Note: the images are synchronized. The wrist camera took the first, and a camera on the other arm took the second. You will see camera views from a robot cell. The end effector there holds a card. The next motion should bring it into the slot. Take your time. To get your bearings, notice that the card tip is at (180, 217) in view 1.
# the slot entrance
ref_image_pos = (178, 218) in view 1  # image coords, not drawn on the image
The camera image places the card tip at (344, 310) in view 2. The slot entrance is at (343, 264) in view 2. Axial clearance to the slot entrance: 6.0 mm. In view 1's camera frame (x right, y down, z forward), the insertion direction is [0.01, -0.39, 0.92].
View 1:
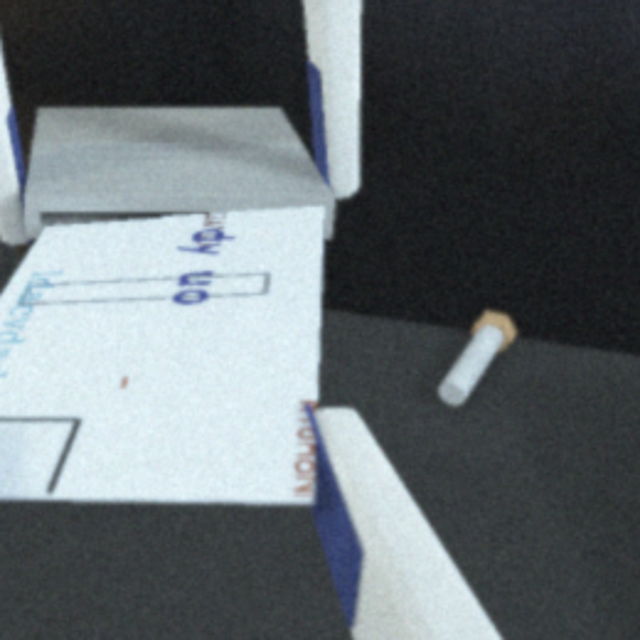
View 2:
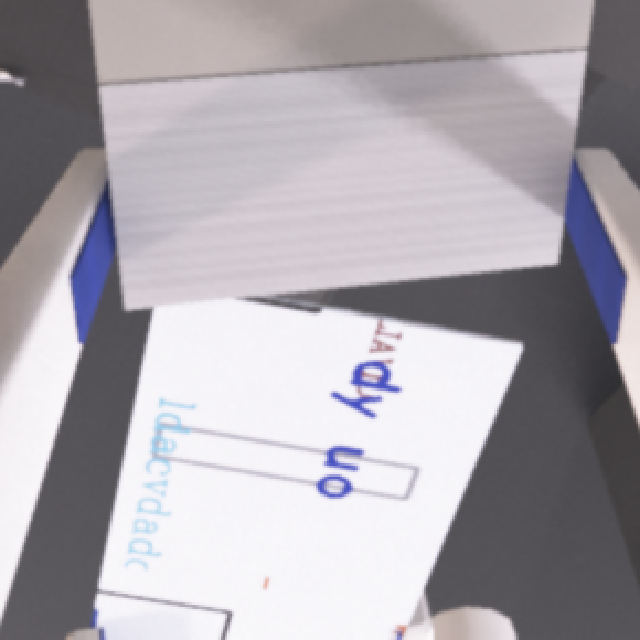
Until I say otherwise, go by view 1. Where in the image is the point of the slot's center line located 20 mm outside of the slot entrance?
(187, 260)
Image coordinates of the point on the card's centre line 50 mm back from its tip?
(134, 346)
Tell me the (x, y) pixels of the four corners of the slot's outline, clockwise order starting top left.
(39, 212), (318, 212), (317, 225), (40, 224)
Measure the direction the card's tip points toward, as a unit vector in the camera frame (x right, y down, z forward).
[0.23, -0.39, 0.89]
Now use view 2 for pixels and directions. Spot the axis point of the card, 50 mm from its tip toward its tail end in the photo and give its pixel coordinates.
(275, 537)
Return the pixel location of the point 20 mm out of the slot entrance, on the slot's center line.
(342, 365)
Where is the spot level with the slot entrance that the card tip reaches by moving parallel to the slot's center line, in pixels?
(345, 278)
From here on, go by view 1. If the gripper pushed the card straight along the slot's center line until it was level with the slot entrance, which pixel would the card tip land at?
(178, 205)
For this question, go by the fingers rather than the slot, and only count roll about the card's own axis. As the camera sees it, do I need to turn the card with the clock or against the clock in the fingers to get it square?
with
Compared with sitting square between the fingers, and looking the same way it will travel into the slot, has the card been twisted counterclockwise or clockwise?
counterclockwise
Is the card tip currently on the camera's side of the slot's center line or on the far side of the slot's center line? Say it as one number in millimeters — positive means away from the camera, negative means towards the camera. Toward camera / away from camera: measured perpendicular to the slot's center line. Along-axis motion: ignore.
-3
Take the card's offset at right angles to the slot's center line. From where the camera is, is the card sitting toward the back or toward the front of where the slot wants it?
front
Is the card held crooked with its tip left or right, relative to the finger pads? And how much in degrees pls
right, 13°
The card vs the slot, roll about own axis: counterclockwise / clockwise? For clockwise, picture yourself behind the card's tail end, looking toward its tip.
counterclockwise
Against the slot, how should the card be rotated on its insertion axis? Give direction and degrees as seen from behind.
Clockwise 9°
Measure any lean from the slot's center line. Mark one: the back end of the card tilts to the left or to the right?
left
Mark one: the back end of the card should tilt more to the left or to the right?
right
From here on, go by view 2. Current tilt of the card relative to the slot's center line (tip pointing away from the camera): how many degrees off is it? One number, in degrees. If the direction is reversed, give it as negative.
1
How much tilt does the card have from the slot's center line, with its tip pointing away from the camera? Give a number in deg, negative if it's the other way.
1
